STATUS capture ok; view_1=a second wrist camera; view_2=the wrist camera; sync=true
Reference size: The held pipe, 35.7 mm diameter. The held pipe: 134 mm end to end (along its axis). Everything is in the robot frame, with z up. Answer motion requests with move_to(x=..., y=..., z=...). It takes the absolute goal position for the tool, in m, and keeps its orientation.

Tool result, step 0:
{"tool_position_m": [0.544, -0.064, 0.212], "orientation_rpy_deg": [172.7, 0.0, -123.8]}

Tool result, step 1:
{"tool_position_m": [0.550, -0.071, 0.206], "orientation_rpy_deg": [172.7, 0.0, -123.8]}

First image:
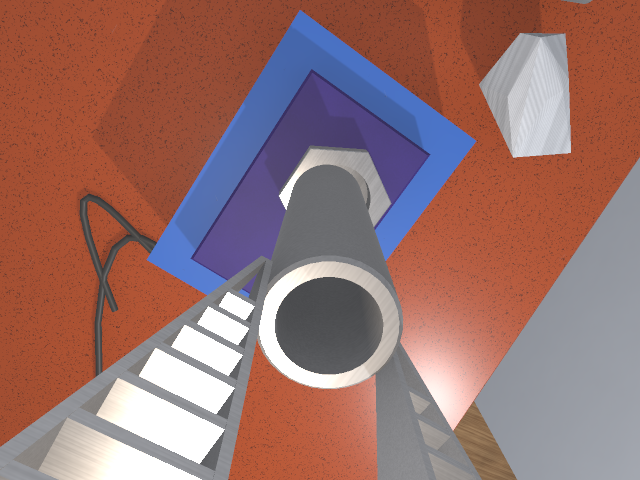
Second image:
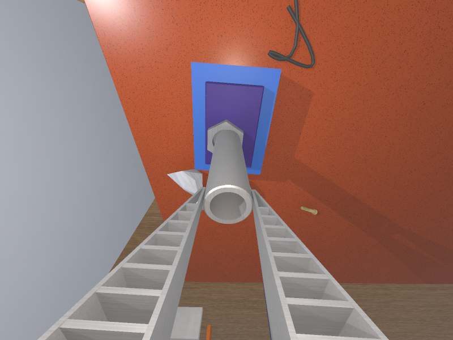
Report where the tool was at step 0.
[0.544, -0.064, 0.212]
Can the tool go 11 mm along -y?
move_to(x=0.550, y=-0.082, z=0.206)
